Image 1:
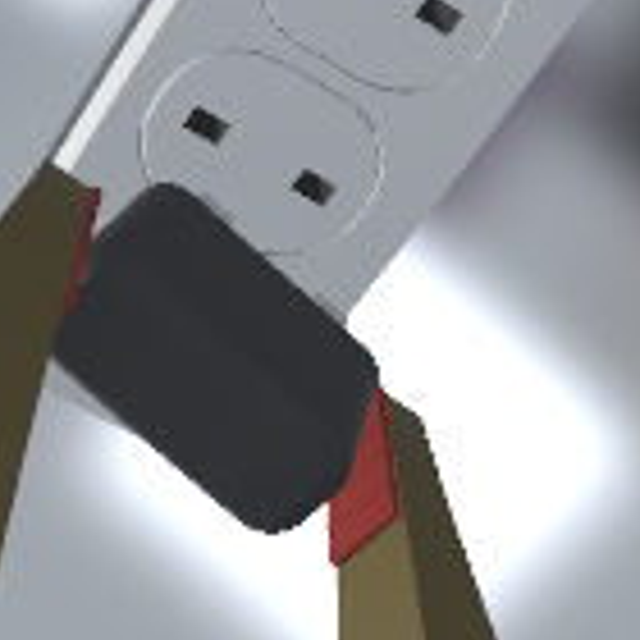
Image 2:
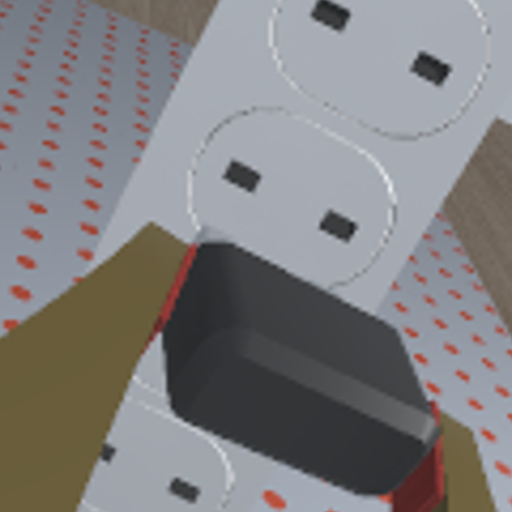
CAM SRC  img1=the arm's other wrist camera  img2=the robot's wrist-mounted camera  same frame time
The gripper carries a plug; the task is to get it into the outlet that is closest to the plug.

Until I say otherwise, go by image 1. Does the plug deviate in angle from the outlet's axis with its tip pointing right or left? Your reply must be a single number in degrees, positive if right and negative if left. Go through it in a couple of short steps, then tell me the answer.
Tip at (268, 263)
30 mm back along its center line: (217, 348)
If it were straight, that would be at (270, 384)
The difference has a component of 52.7 px left
At about 8.1 px/mm, that's 52.7 / 8.1 = 6.5 mm
Its tail end leans asin(6.5 / 30) = 13° that way, so its tip points right
Answer: 13

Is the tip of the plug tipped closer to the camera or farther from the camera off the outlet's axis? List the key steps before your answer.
Tip at (268, 263)
30 mm back along its center line: (217, 348)
If it were straight, that would be at (270, 384)
The difference has a component of 30.8 px closer to the camera
At about 6.57 px/mm, that's 30.8 / 6.57 = 4.7 mm
Its tail end leans asin(4.7 / 30) = 9° that way, so its tip points farther from the camera
Answer: farther

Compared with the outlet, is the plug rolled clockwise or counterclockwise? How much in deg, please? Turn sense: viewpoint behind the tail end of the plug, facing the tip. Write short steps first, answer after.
Across its tip, its midline runs from (196, 198) to (340, 326)
Matched to the outlet, that would run from (190, 207) to (347, 318)
So it's rolled about 7° clockwise
Answer: clockwise, 7 deg
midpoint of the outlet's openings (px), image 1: (261, 157)
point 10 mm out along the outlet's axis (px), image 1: (261, 182)
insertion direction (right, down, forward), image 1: [0.04, -0.40, 0.91]
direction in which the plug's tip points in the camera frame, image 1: [0.26, -0.25, 0.93]
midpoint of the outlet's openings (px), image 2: (290, 201)
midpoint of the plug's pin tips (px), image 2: (267, 266)
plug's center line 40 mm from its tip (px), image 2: (305, 406)
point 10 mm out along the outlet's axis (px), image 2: (286, 218)
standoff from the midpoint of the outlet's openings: 35.4 mm
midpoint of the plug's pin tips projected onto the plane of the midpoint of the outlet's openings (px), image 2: (285, 199)
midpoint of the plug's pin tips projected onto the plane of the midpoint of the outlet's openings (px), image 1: (267, 160)

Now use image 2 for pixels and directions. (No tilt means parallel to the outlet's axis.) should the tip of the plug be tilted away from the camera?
yes
